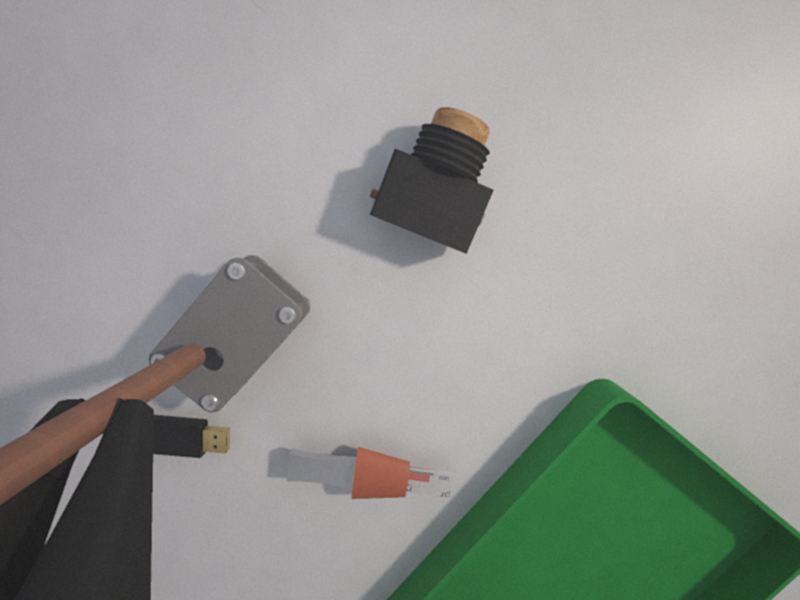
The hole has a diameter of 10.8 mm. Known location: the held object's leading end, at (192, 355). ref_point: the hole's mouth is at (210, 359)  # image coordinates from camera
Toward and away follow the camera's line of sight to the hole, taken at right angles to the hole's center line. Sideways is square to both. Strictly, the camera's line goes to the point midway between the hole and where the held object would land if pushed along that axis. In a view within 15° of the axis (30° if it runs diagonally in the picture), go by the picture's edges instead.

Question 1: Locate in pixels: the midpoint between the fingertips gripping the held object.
(108, 403)
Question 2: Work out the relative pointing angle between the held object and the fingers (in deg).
43 degrees
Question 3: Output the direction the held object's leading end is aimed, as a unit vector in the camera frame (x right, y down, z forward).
[0.00, -0.17, 0.99]
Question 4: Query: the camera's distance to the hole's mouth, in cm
19.6 cm
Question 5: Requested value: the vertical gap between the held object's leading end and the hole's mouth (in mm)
5.6 mm
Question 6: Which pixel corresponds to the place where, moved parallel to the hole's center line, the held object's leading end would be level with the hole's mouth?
(199, 351)
